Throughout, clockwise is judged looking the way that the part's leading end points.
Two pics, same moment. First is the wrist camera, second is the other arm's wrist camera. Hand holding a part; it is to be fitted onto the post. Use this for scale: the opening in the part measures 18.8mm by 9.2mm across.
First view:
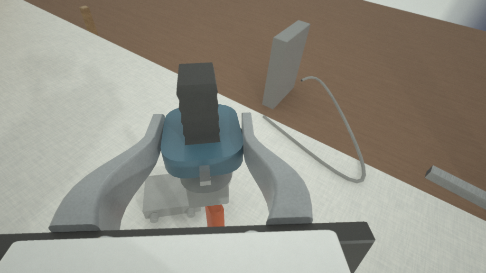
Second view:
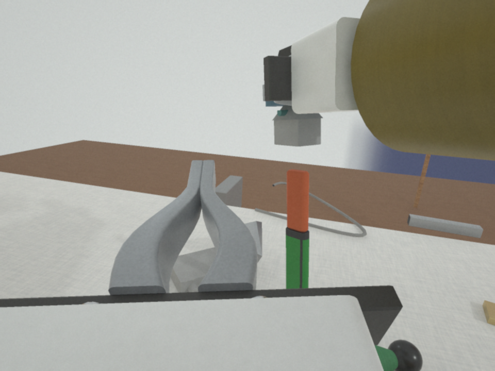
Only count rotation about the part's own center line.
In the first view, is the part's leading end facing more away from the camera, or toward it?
Away

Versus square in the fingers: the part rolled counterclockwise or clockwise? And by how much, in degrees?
Counterclockwise, 6°
